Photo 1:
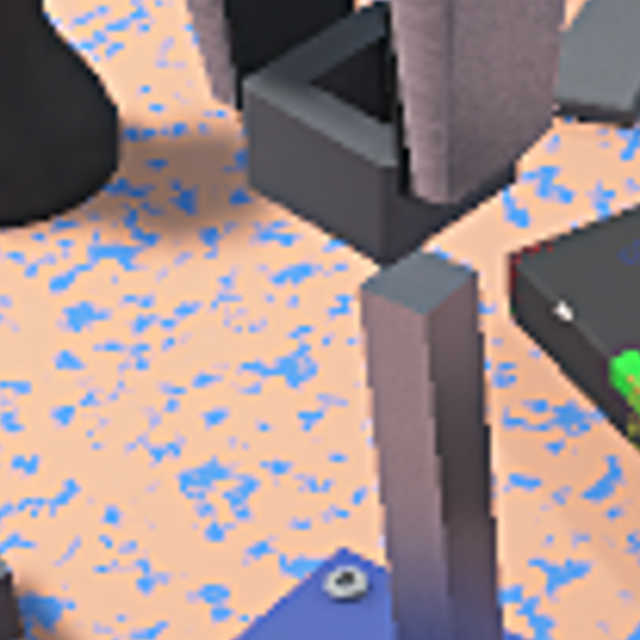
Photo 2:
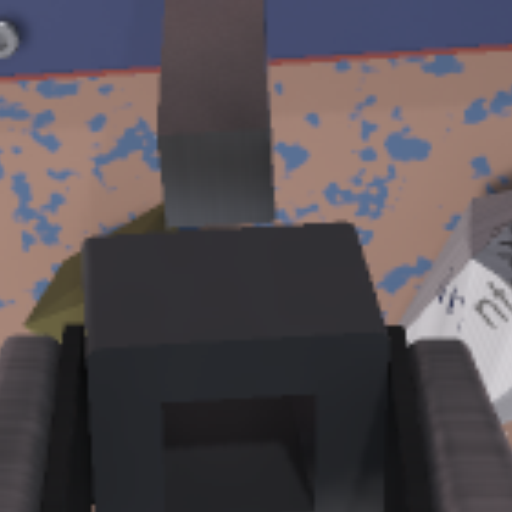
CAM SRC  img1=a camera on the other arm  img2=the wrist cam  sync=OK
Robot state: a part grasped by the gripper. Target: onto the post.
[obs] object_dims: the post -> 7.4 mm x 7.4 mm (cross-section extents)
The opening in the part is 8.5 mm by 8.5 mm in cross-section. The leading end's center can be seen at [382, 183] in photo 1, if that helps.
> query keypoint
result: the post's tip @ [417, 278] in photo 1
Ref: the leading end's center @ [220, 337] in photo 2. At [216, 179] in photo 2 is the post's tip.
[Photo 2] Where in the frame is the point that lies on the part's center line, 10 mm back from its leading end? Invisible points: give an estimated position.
[238, 453]
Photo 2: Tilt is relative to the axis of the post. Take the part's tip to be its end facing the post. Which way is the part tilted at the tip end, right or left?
Left
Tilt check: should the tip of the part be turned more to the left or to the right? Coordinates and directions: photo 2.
right
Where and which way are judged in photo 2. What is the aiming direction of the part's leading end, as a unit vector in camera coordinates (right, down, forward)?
[-0.04, -0.40, 0.91]
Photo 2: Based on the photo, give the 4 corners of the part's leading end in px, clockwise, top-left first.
[80, 233], [356, 217], [351, 434], [92, 450]
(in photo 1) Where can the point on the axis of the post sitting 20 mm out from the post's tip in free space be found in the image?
[400, 83]
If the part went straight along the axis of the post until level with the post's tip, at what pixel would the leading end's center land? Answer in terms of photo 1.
[393, 298]
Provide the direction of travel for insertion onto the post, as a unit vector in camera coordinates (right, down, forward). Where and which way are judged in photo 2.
[0.06, -0.42, 0.91]
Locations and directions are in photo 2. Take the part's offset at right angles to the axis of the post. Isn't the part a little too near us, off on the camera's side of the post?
No
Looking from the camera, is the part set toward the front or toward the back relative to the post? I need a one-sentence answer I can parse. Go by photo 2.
It is set toward the back.
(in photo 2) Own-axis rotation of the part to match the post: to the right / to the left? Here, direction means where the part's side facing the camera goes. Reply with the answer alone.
left
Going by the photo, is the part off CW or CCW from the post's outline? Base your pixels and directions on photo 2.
It's off 4° CW.
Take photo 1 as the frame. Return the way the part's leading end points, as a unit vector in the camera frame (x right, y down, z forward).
[0.05, 0.69, 0.72]
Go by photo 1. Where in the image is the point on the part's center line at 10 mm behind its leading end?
[382, 84]
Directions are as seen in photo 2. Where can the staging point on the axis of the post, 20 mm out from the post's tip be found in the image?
[216, 383]
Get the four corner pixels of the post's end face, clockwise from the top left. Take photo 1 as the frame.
[357, 286], [411, 243], [478, 271], [424, 315]
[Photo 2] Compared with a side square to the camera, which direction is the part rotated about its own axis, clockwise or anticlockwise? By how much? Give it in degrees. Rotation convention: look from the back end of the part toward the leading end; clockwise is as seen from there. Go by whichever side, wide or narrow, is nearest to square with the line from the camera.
7° clockwise
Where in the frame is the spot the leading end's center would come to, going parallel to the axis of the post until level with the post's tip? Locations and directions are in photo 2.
[220, 220]
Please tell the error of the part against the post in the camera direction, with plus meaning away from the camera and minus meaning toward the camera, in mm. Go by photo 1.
-2.4 mm
